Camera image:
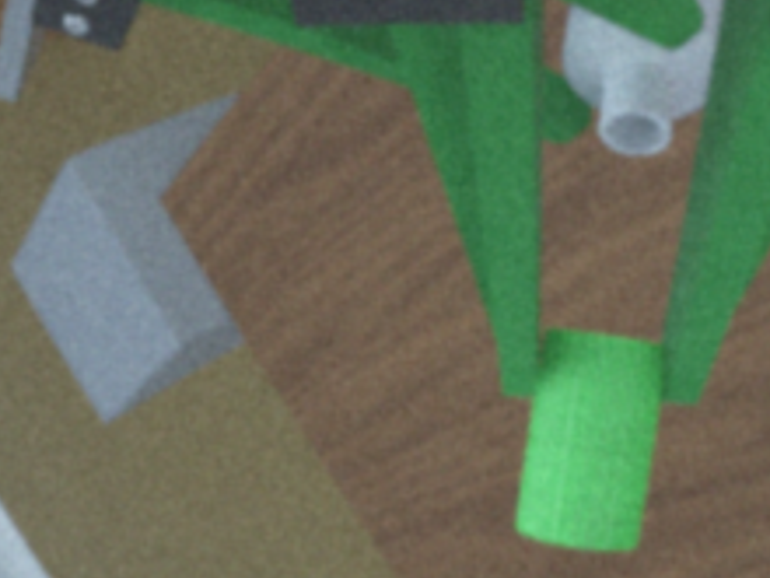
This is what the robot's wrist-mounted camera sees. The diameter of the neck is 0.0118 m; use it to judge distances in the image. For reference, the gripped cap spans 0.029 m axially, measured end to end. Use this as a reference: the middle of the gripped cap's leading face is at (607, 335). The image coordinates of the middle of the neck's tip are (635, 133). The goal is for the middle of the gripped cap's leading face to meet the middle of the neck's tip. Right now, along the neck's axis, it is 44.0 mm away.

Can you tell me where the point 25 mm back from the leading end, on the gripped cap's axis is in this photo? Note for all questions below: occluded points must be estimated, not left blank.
(580, 509)
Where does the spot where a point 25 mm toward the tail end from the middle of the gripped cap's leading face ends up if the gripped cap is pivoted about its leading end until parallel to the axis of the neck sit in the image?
(587, 500)
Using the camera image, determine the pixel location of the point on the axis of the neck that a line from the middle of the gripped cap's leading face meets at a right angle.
(609, 358)
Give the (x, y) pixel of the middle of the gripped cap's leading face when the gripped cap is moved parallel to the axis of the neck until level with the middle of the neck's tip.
(634, 106)
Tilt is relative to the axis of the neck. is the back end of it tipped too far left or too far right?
left
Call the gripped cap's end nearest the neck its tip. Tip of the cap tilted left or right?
Right
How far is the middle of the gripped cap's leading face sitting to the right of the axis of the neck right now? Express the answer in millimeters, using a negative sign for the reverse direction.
-0.6
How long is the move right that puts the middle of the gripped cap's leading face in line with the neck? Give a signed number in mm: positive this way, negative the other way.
0.6
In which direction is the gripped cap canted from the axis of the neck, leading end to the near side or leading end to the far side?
near side
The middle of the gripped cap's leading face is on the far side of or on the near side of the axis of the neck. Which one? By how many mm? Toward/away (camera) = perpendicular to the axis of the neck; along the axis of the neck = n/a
near side, 6.6 mm
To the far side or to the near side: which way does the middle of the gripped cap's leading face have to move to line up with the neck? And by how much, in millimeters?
far side, 6.6 mm
